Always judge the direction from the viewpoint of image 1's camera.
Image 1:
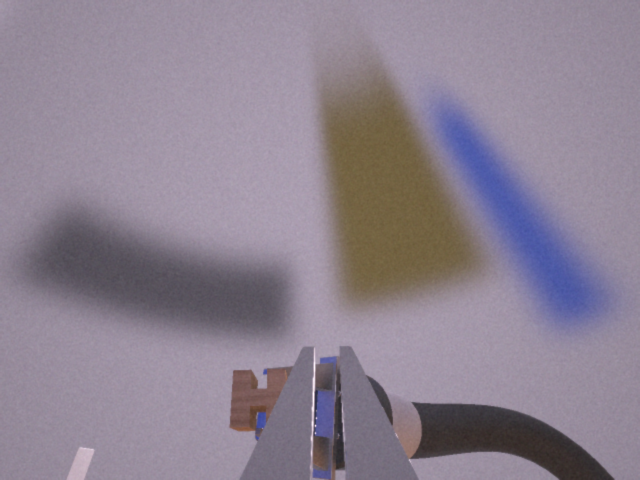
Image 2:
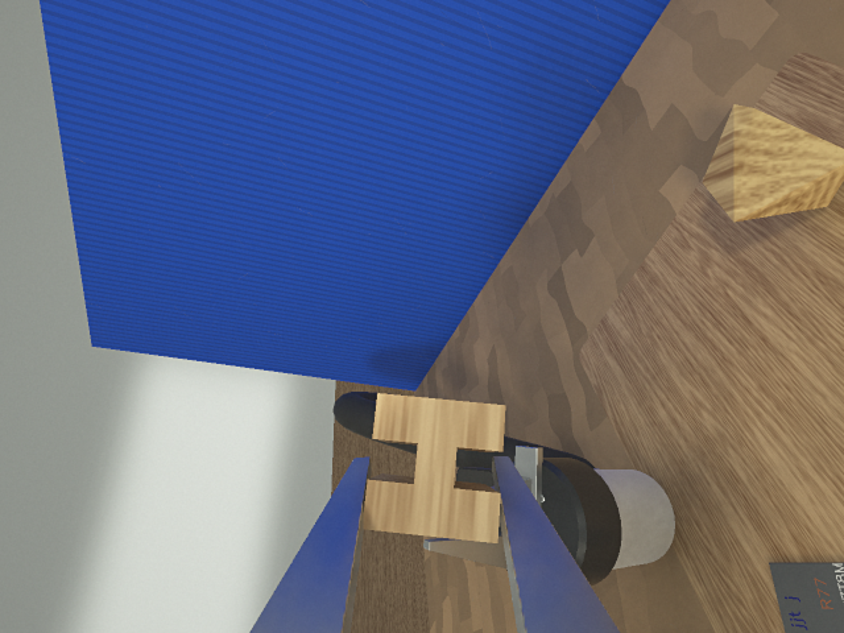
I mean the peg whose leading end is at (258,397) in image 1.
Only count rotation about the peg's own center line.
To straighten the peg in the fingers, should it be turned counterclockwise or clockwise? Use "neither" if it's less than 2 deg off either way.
Clockwise
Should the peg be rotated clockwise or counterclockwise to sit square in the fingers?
Clockwise
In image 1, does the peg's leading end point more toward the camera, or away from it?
Toward
